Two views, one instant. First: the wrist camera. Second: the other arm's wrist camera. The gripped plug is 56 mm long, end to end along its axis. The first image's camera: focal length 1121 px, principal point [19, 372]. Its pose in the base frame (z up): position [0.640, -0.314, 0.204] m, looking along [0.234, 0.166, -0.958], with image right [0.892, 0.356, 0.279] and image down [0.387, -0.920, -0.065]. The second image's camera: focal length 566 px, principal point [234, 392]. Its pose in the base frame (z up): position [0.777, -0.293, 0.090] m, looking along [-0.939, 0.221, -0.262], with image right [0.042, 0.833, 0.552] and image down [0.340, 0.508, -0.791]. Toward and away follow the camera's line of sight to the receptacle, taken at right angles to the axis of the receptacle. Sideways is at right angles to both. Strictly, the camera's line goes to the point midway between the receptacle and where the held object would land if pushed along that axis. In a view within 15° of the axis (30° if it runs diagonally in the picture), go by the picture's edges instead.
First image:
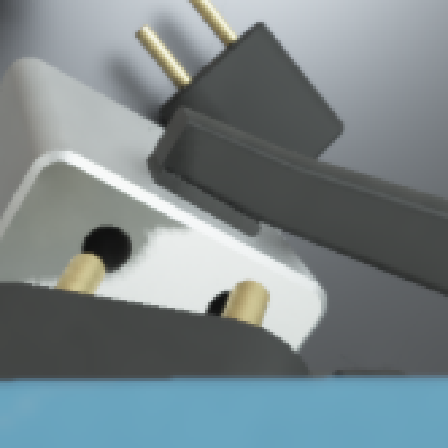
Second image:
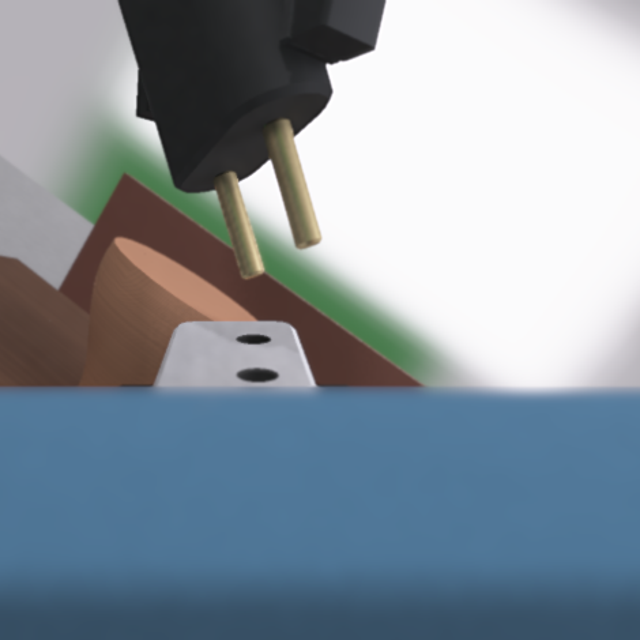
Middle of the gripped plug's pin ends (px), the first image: [168, 281]
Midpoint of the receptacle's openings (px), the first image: [169, 281]
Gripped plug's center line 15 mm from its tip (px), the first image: [135, 349]
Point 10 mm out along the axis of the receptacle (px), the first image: [184, 314]
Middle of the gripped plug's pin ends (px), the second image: [279, 262]
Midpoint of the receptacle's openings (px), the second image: [255, 355]
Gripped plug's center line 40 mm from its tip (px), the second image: [209, 23]
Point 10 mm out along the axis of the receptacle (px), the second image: [256, 296]
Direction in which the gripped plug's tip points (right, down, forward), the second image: [0.29, 0.95, 0.08]
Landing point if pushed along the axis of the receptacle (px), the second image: [276, 345]
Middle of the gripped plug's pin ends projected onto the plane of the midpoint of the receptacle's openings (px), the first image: [147, 235]
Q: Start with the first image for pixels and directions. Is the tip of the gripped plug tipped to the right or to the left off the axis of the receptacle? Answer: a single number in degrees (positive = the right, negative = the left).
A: 23.7
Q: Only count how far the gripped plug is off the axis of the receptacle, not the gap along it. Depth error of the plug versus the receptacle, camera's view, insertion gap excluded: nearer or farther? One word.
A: nearer
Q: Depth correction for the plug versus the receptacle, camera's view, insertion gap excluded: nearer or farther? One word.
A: farther
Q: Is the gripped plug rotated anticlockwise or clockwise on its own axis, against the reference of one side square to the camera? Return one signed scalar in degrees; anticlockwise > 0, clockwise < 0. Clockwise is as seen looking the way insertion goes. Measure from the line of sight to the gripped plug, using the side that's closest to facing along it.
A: 18.1
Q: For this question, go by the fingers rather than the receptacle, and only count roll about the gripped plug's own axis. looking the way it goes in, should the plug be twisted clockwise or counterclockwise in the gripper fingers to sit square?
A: counterclockwise
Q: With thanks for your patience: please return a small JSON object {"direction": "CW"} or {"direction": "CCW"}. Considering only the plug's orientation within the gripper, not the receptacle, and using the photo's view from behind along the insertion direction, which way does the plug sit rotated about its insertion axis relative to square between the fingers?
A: {"direction": "CW"}
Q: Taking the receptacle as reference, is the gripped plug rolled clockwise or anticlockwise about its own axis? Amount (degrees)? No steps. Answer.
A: Anticlockwise, 28.8°
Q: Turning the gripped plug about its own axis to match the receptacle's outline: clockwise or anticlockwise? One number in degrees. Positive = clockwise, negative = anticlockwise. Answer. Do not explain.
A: 28.8
